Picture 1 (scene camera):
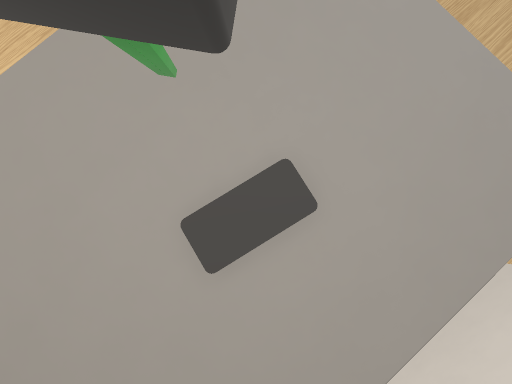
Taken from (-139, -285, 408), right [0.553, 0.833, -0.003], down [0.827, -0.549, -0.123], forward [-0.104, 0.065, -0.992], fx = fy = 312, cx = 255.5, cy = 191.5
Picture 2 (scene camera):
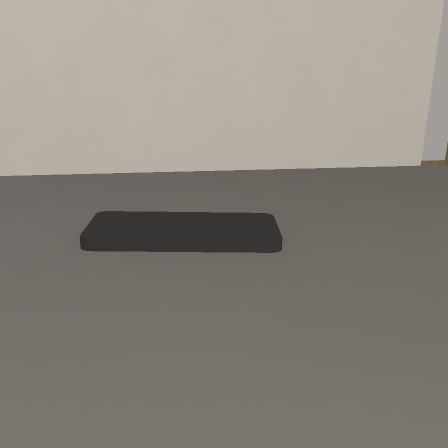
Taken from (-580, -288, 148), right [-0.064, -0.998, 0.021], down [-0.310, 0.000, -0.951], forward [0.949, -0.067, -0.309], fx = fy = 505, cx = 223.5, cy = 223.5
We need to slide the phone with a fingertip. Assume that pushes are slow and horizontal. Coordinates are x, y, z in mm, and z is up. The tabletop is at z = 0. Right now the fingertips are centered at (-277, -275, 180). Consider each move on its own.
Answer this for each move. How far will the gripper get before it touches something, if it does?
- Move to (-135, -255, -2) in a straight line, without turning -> About 217 mm
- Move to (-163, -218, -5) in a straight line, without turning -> About 207 mm
